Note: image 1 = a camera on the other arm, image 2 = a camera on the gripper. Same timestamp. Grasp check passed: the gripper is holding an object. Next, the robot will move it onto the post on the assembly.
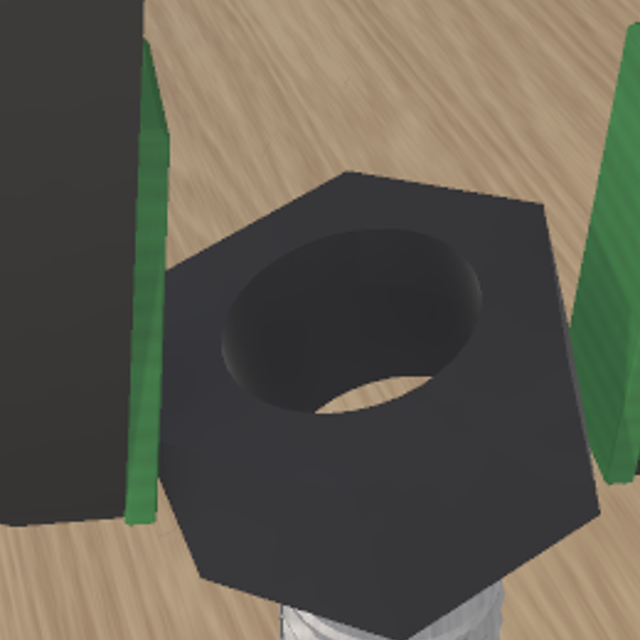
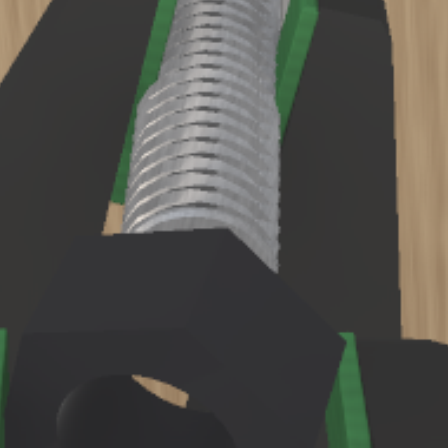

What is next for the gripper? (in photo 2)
Tilt the object's tail end 13° right, pivoting on its leading end. Then slide it straight on.
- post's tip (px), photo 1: x=391, y=560
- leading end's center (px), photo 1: x=395, y=465
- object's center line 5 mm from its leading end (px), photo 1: x=369, y=379
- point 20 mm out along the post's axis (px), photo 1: x=401, y=182
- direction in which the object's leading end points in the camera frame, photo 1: [0.23, 0.78, 0.58]
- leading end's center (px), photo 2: x=192, y=342
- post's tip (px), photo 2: x=196, y=276
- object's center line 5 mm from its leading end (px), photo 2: x=167, y=404
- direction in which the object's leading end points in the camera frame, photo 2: [0.31, -0.45, 0.84]
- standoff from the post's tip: 6 mm
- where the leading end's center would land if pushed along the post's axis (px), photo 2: x=197, y=276
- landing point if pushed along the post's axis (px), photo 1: x=392, y=560
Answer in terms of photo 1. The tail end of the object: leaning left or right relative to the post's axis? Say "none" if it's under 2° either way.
left
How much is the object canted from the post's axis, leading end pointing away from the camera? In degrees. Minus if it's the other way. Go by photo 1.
3
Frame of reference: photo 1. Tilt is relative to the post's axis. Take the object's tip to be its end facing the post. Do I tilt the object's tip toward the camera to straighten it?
Yes.
